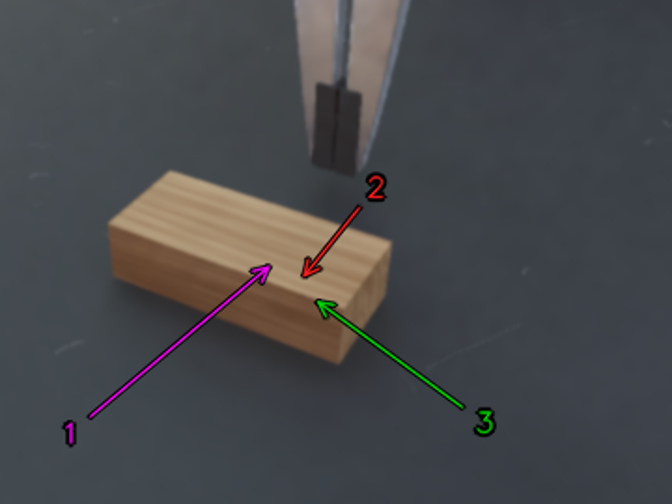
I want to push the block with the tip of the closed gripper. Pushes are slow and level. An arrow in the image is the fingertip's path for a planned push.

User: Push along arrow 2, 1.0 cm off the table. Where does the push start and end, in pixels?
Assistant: From (359, 207) to (304, 275)

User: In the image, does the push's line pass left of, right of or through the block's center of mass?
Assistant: Right of it

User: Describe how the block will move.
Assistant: It slides, and turns clockwise by about 25° (seen from above).
